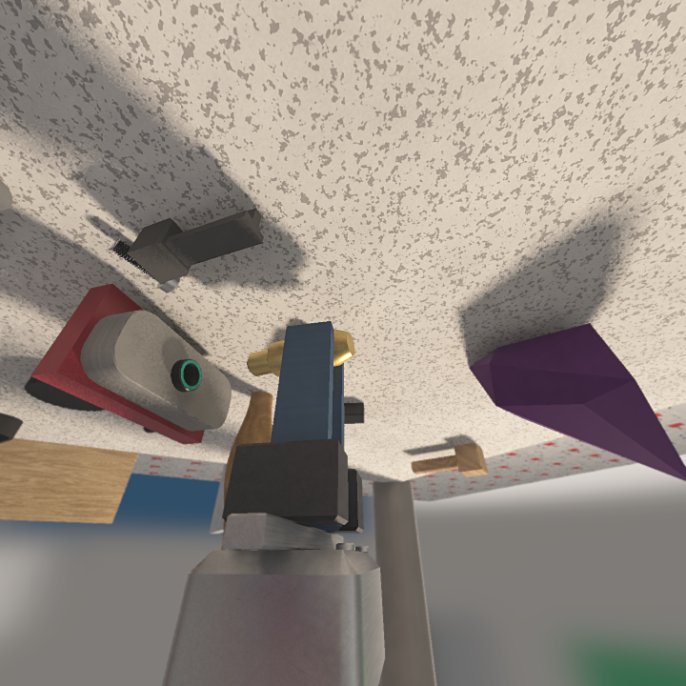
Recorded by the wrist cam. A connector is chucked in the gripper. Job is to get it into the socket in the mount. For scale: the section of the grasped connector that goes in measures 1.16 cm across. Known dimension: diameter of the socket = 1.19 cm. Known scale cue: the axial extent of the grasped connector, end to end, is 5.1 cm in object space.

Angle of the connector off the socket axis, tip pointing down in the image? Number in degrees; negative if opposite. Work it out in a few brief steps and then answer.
Tip at x=252, y=365
50 mm back along its center line: x=348, y=344
If it were straight, that would be at x=352, y=351
The difference has a component of 7.9 px up in the image
At about 2.23 px/mm, that's 7.9 / 2.23 = 3.5 mm
Its tail end leans asin(3.5 / 50) = 4° that way, so its tip points down in the image
So: 4
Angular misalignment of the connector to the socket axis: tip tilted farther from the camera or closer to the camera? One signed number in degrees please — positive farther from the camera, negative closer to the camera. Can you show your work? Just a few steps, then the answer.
If it were straight, the connector would be seen about 62° from end-on
It's seen about 56° from end-on
Its tail end leans 62 - 56 = 6° closer to the camera, so its tip points farther from the camera
So: 6
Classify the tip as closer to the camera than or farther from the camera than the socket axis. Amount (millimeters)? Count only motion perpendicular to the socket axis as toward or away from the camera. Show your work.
Tip at x=252, y=365, socket at x=191, y=374
Gap along the axis ≈ 33.3 mm
Pushed straight in, it lands at x=192, y=373
Its miss has a component of 0.8 px farther from the camera
Scale that way ≈ 1.37 px/mm
Offset = 0.8 / 1.37 = 0.6 mm
So: farther, 0.6 mm
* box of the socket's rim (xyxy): [183, 363, 199, 386]
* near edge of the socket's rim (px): x=183, y=375
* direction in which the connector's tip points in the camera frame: [-0.94, 0.21, 0.29]
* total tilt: 7°
